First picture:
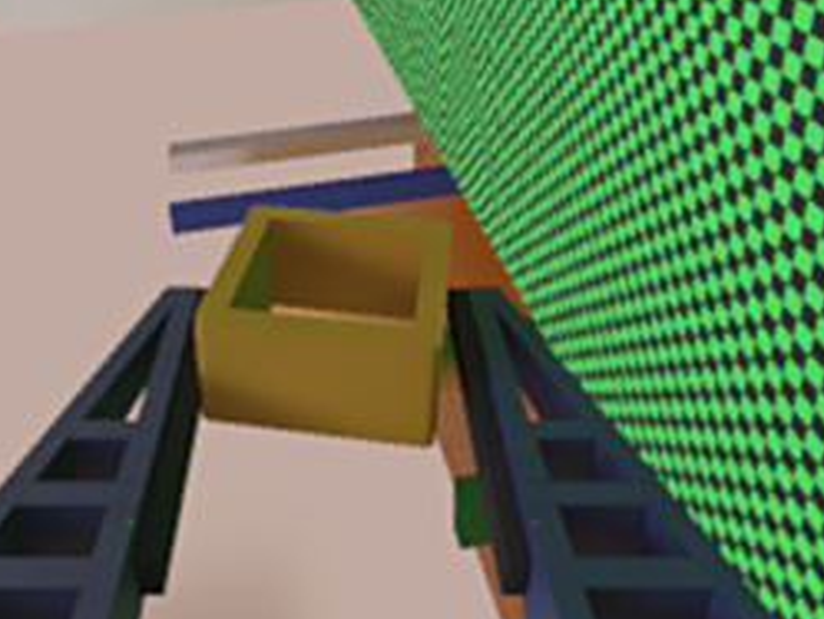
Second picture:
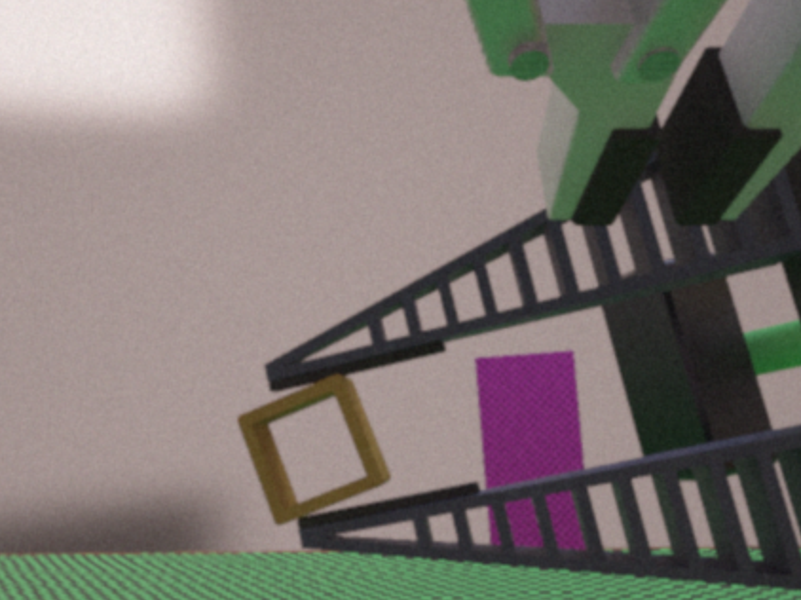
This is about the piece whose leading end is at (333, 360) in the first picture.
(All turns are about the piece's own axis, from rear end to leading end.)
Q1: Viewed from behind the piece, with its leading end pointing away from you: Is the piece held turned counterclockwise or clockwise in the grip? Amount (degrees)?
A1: 9° clockwise
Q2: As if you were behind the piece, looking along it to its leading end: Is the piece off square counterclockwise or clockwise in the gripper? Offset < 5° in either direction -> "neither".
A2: clockwise
